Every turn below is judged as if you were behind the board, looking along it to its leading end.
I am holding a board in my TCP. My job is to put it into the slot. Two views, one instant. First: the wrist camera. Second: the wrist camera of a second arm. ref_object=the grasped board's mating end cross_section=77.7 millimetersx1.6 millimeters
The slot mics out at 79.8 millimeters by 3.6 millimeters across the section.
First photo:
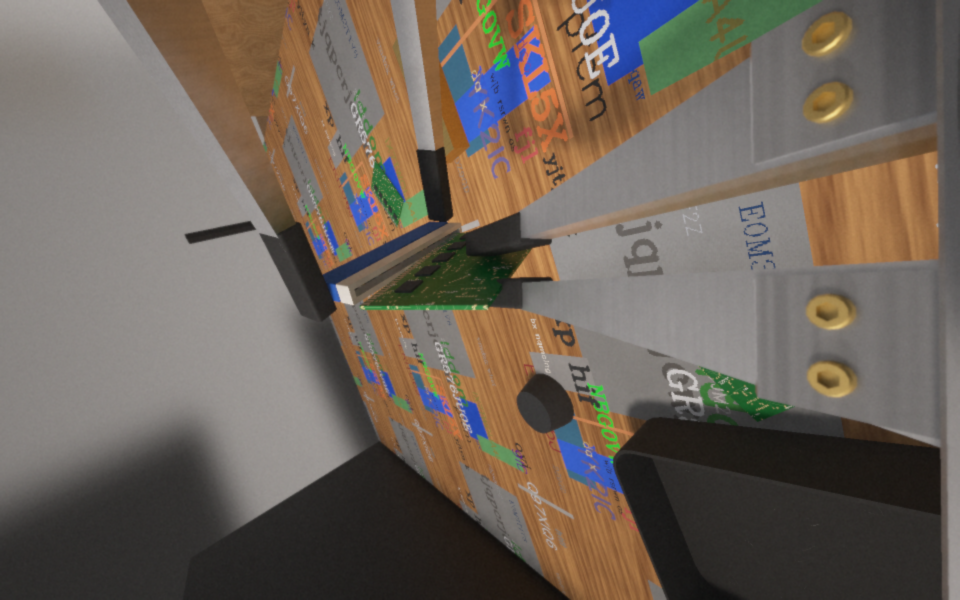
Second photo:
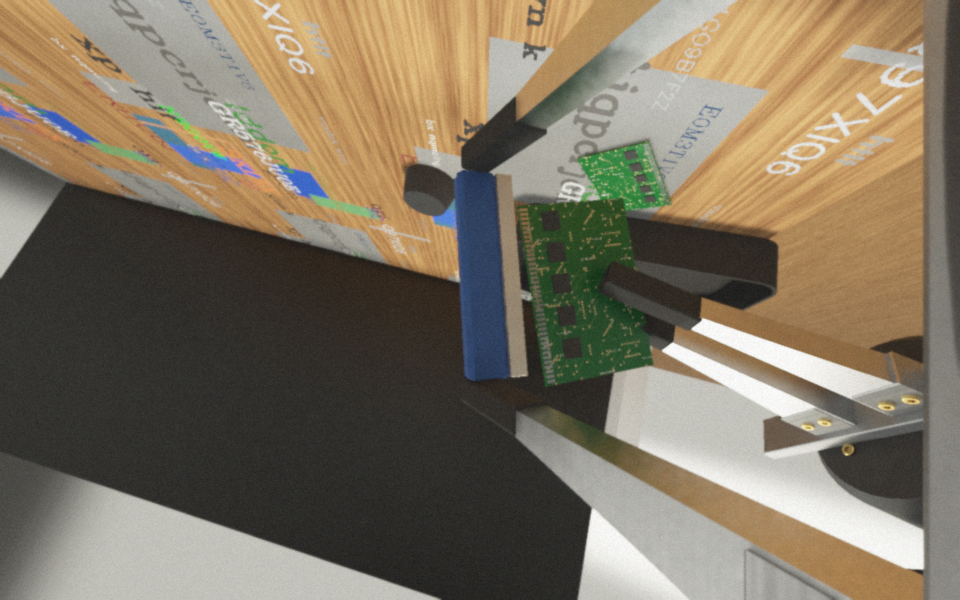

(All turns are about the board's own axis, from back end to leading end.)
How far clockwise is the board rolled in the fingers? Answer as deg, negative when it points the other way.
-27
